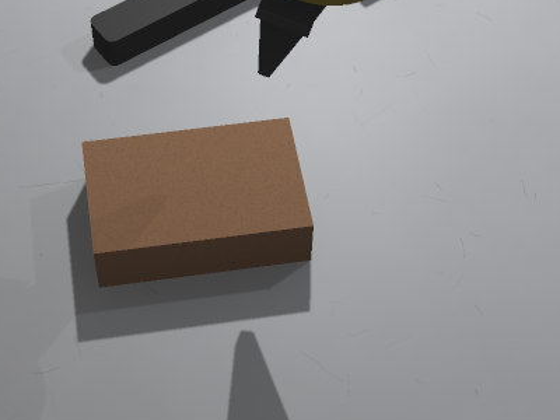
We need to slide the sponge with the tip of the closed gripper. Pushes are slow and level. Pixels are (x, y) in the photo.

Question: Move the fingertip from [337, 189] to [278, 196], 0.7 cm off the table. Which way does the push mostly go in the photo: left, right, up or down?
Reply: left

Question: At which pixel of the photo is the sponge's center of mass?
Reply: [195, 200]

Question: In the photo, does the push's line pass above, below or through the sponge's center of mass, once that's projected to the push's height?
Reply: Through it

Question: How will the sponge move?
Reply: It slides along with almost no turn.
